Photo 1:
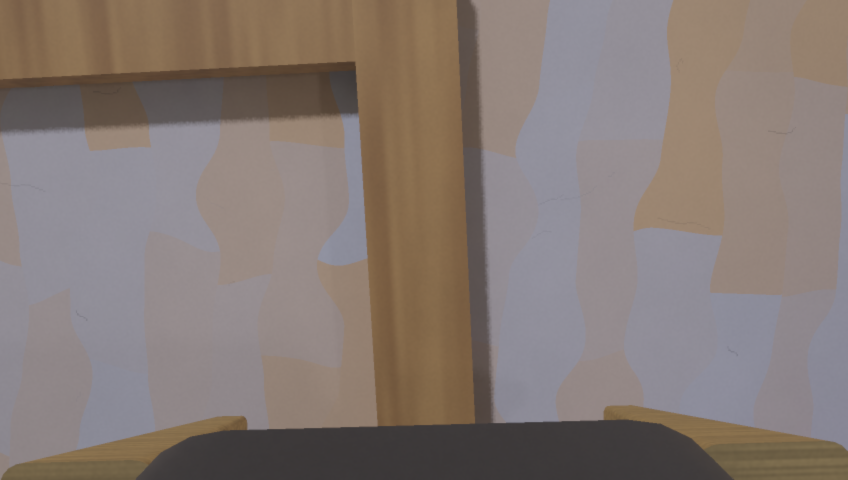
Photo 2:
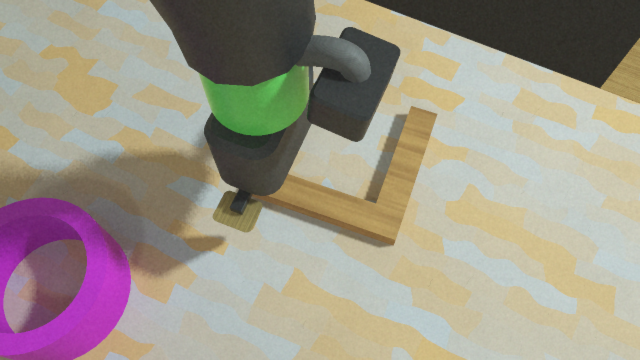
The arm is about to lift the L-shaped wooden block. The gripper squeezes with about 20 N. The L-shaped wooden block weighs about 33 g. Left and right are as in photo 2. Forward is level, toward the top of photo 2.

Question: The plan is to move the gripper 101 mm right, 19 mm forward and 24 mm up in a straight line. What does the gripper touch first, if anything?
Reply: Nothing
